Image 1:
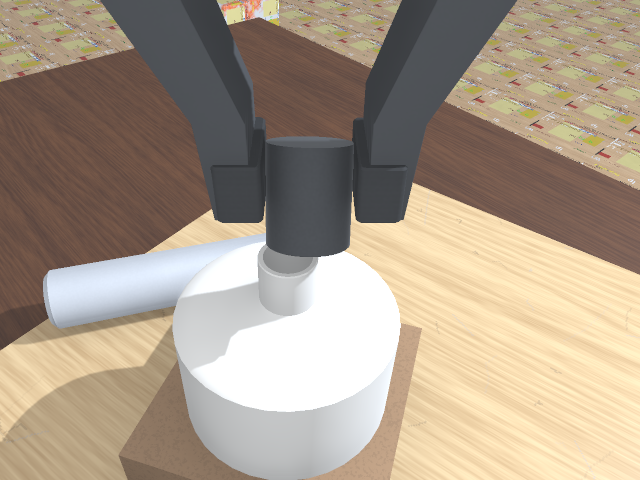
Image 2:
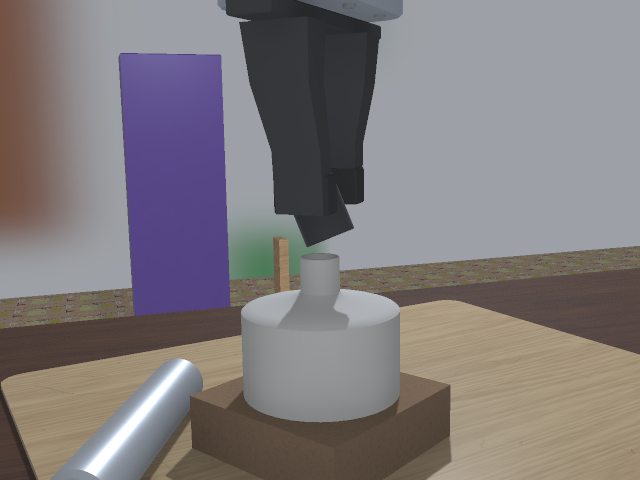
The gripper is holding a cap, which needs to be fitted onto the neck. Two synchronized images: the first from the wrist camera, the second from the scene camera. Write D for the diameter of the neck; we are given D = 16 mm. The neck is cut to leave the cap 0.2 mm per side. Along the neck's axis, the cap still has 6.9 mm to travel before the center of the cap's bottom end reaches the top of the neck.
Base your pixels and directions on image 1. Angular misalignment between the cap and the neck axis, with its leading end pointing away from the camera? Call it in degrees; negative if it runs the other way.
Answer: -23
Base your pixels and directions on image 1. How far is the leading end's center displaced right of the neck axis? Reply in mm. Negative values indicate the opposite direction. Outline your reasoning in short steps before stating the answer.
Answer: Leading end at [307, 243], neck at [287, 256]
Gap along the axis ≈ 6.9 mm
Pushed straight on, it lands at [307, 264]
Its miss has a component of 19.4 px right
Scale that way ≈ 3.85 px/mm
Offset = 19.4 / 3.85 = 5.0 mm
Answer: 5.0
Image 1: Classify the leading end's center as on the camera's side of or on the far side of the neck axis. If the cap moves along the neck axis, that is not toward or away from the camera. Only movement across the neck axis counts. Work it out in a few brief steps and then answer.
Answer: Image 1: leading end at [307, 243], neck at [287, 256]
Image 2: leading end at [330, 238], neck at [319, 256]
Let g be the gap along the axis, d the offset away from image 1's camera, and s the offset to the right in image 1
s ≈ 5.0 mm
In image 1 it looks 3.2 mm out along the axis: 0.74 g + 0.67 d - 0.02 s = 3.2
In image 2 it looks 4.6 mm across the axis (right is positive): -0.92 d + 0.39 s = 4.6
Solving: g = 7.1 mm, d = -2.9 mm
Answer: camera's side
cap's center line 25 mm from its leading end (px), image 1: [310, 143]
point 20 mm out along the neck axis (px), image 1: [288, 194]
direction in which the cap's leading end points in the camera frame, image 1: [-0.03, 0.95, 0.30]
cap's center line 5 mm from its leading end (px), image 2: [325, 226]
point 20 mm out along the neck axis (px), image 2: [318, 207]
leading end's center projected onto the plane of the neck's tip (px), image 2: [330, 254]
